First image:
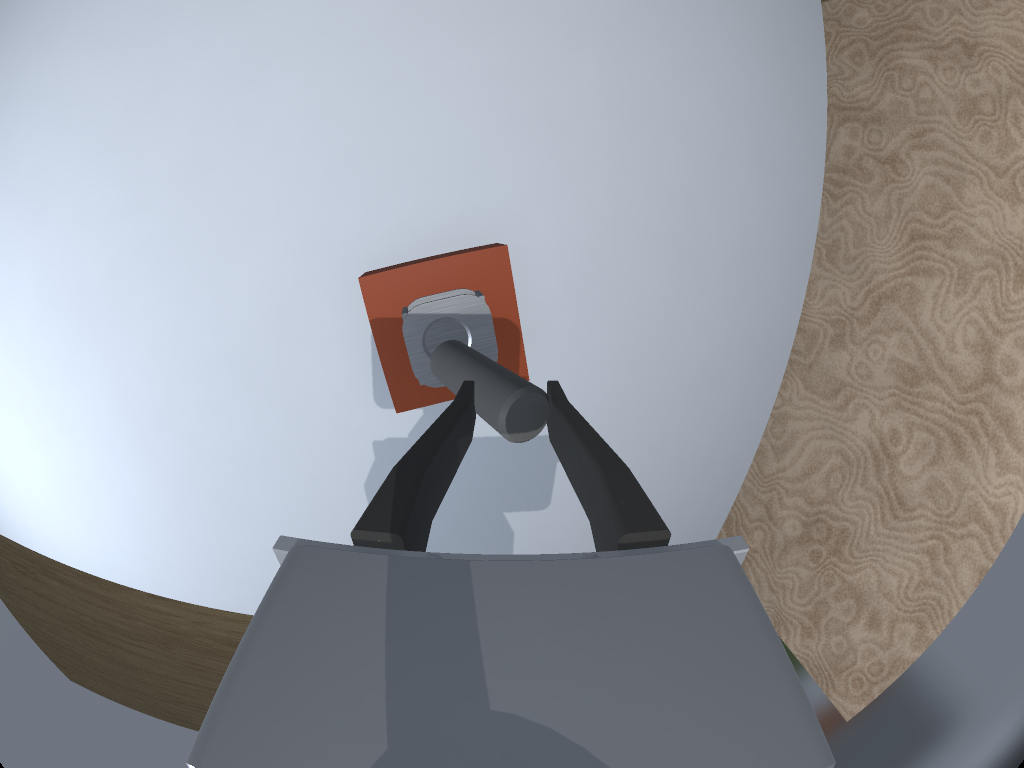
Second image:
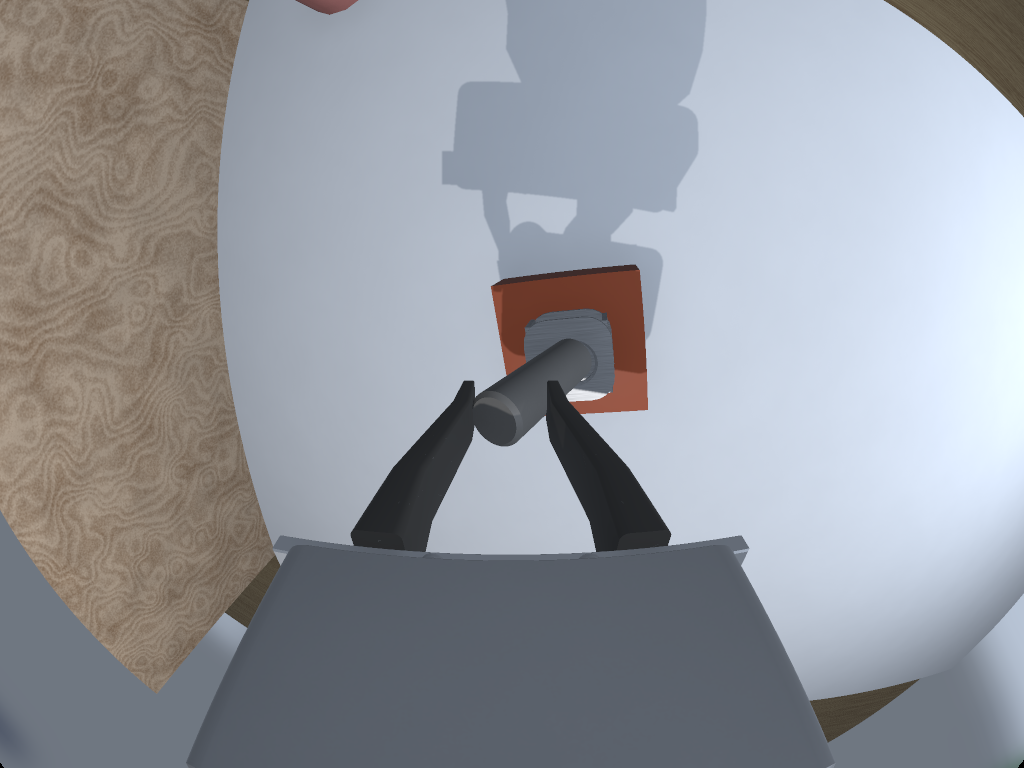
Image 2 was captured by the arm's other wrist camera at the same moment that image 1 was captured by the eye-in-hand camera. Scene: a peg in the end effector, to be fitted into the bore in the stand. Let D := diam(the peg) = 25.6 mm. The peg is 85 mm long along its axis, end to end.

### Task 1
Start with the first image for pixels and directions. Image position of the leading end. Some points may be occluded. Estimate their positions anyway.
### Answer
(449, 360)

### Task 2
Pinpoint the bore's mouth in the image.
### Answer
(446, 341)

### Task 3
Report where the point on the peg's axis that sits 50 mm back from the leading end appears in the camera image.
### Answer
(488, 388)

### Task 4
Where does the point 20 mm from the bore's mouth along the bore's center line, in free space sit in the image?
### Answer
(449, 350)

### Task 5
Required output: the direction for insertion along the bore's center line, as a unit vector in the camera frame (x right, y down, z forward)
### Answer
[-0.22, -0.36, 0.91]

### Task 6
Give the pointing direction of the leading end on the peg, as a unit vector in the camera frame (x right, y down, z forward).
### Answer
[-0.50, -0.31, 0.81]

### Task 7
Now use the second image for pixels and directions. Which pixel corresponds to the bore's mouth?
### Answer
(573, 363)

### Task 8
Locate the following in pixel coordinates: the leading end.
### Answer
(572, 358)

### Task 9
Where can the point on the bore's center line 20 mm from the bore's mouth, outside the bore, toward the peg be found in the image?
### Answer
(570, 375)

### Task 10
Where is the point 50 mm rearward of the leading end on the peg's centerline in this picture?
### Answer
(533, 390)

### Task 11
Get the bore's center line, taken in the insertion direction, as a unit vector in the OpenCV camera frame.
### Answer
[0.22, -0.38, 0.90]

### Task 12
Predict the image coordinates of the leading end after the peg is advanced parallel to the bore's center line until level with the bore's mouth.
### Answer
(574, 351)

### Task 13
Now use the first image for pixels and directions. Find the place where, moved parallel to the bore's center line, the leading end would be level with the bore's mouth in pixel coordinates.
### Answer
(447, 353)

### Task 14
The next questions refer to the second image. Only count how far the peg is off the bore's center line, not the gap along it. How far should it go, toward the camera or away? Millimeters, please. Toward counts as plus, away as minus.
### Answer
-8 mm

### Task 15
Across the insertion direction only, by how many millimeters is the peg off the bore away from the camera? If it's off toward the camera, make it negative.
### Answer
-8 mm

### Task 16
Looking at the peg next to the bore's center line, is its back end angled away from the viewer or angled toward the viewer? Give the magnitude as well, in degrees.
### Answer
away, 3.6 degrees

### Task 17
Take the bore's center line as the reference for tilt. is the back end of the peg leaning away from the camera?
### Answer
yes

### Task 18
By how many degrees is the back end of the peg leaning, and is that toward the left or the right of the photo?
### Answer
16.9°, toward the left.

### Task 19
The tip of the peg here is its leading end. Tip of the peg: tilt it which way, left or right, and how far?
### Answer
16.9° to the left

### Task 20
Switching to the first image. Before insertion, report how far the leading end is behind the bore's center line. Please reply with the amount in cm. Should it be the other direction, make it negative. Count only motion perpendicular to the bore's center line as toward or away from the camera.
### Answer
0.8

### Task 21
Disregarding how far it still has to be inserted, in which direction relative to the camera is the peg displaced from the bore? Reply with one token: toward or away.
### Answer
away
